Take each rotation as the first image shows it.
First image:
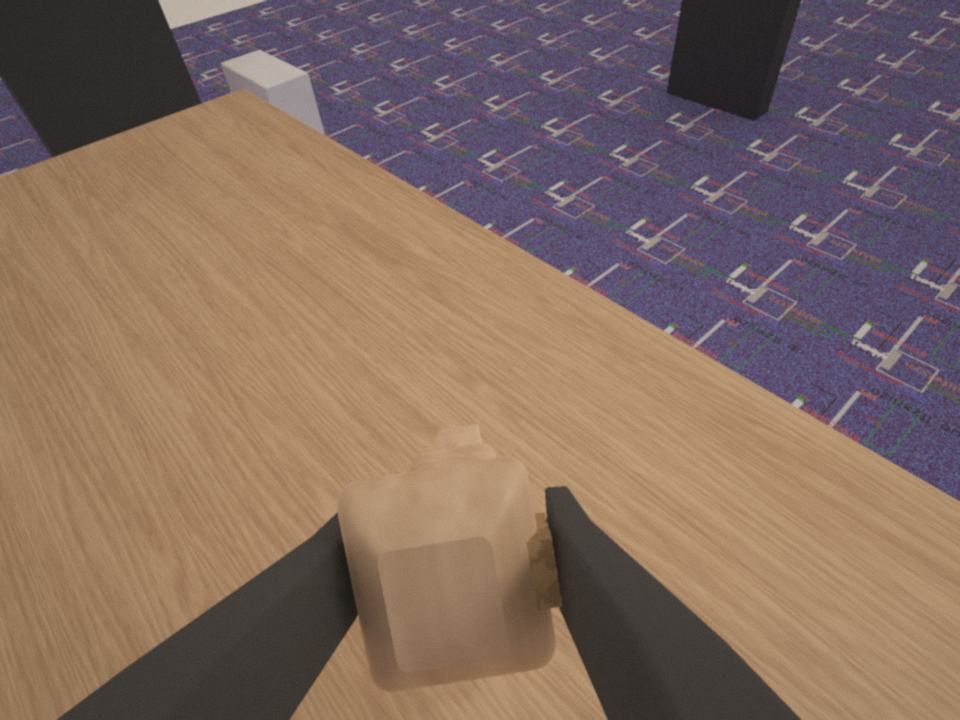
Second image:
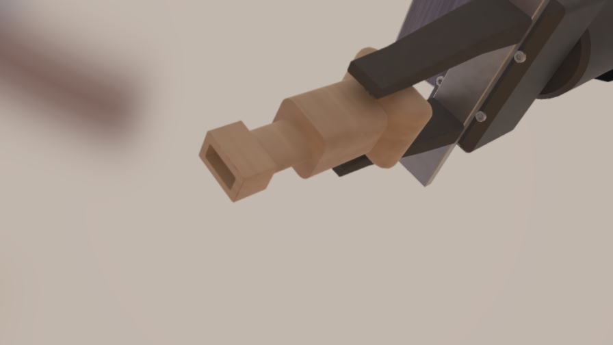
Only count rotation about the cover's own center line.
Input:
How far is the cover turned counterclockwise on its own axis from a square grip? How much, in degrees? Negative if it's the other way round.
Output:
5
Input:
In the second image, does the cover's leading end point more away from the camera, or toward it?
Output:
toward
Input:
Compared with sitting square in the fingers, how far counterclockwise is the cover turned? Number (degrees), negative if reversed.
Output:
5
